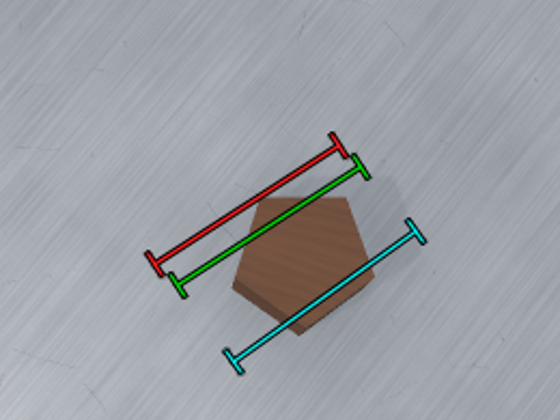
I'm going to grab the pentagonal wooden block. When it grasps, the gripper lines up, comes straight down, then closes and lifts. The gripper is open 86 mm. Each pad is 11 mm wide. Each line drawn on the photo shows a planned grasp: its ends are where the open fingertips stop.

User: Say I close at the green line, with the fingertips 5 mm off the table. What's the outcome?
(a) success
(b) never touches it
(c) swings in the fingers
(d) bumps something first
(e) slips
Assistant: e
